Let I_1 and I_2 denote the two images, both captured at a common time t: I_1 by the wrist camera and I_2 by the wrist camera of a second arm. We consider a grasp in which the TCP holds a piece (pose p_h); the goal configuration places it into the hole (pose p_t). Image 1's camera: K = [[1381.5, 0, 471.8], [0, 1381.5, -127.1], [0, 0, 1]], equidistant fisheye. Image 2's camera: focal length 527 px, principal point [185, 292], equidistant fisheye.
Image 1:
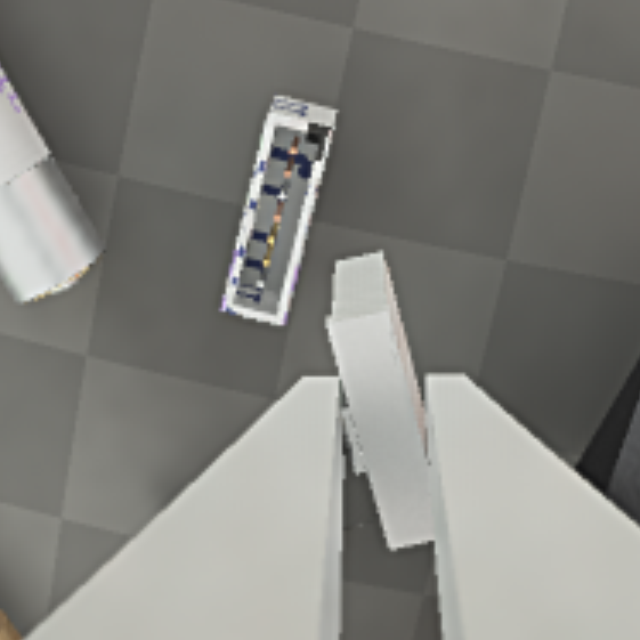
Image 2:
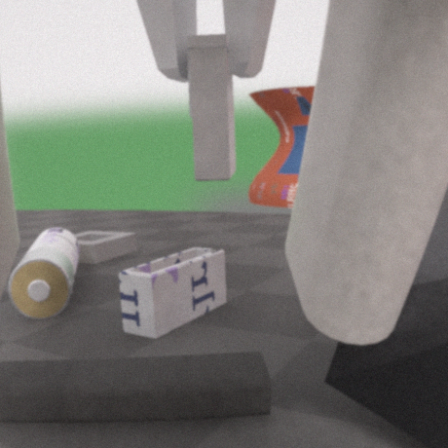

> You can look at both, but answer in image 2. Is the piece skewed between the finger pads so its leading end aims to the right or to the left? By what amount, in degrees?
0°

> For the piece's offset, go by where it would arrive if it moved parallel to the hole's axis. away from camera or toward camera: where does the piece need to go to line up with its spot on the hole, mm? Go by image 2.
away from camera, 14.6 mm

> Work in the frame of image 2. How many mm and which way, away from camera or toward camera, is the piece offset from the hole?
14.6 mm toward the camera.

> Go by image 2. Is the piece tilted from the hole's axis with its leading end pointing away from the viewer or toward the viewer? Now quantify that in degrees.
Away, 1°

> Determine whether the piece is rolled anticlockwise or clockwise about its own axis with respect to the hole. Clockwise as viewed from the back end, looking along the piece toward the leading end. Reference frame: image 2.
Anticlockwise

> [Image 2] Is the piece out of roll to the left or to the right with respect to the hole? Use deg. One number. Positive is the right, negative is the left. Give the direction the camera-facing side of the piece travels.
27

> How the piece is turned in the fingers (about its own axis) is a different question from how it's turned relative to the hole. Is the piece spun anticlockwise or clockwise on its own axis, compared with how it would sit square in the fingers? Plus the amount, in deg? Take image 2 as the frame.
Anticlockwise, 12°
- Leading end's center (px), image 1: [384, 352]
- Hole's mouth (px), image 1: [275, 221]
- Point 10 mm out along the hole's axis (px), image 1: [269, 243]
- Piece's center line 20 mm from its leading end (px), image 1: [388, 423]
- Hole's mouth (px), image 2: [175, 259]
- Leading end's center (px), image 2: [217, 175]
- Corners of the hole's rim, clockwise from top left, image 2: [127, 270], [195, 248], [217, 250], [150, 273]
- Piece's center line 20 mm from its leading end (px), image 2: [213, 64]
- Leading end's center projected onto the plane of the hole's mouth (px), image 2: [221, 273]
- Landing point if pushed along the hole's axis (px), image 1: [384, 303]

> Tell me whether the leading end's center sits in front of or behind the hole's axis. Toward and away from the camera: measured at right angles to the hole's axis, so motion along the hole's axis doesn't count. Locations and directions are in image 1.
Behind

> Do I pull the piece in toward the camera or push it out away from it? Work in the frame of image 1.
Pull it in toward the camera, 8.7 mm.
